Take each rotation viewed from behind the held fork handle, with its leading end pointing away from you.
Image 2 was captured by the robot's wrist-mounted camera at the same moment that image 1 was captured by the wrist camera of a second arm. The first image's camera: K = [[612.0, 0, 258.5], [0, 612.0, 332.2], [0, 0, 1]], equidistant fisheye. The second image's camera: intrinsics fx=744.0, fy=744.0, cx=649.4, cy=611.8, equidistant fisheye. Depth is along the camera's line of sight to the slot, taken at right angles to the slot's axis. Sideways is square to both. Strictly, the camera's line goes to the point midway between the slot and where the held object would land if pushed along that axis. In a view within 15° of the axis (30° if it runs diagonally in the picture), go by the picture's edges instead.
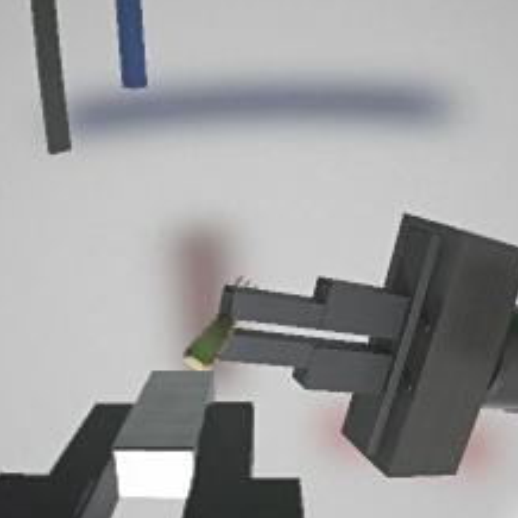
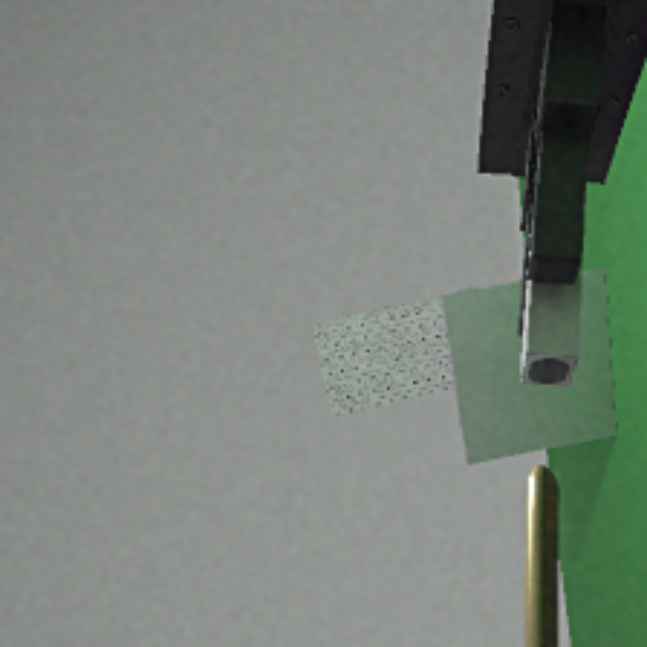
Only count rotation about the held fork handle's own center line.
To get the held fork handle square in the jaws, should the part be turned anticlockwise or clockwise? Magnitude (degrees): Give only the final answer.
Clockwise, 19 deg
